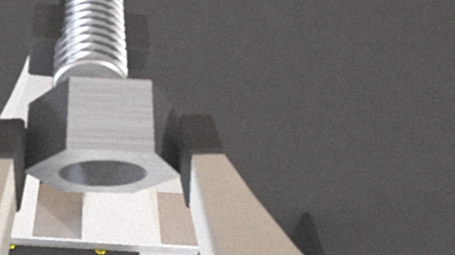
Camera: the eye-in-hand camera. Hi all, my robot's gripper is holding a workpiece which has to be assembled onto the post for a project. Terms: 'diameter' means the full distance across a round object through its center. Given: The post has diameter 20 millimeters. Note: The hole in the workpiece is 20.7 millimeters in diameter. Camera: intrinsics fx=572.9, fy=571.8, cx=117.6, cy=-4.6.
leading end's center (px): (103, 105)
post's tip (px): (90, 88)
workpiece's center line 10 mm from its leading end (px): (103, 144)
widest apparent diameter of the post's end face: 71 px
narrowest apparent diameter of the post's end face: 48 px
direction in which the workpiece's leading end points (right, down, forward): [-0.01, -0.83, 0.56]
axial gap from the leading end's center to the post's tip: 5.8 mm
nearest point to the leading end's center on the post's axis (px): (90, 105)
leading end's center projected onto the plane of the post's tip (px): (103, 88)
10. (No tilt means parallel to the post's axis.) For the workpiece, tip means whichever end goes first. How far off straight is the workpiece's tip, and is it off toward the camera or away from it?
18°, toward the camera
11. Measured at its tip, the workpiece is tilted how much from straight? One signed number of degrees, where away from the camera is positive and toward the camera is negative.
-18°
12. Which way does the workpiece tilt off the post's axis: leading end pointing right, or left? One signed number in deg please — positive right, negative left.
1
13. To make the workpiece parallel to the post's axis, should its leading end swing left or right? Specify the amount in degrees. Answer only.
left, 1°
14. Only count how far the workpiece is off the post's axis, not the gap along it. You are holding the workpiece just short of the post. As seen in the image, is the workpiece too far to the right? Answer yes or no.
Yes
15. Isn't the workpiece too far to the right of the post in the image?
Yes
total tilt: 18°
